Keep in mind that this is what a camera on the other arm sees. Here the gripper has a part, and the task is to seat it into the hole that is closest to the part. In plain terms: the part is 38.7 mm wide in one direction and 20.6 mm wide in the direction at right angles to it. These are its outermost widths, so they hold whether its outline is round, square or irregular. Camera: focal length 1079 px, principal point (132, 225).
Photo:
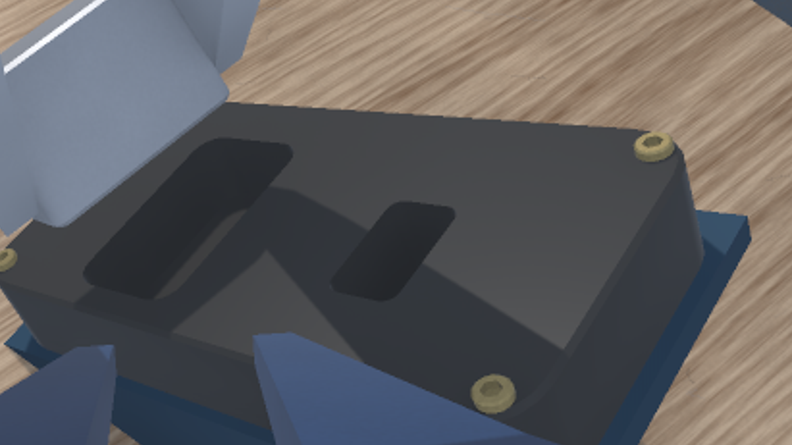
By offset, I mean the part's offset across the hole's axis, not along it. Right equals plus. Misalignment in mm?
-4.6 mm

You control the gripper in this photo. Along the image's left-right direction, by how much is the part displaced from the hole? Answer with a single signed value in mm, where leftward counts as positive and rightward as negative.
+4.6 mm

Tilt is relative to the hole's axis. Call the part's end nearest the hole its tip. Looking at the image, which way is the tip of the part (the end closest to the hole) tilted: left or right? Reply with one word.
right

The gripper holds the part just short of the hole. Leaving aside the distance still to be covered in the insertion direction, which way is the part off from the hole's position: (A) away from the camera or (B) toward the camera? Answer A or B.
B

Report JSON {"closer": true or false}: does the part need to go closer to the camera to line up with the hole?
{"closer": false}

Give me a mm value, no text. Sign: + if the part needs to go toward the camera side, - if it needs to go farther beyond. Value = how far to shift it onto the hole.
-6.2

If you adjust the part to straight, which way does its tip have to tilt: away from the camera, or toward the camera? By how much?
Away from the camera, 14 degrees

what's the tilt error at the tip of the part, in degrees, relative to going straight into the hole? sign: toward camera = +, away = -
+14°

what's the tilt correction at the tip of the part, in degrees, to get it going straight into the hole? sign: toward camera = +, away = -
-14°
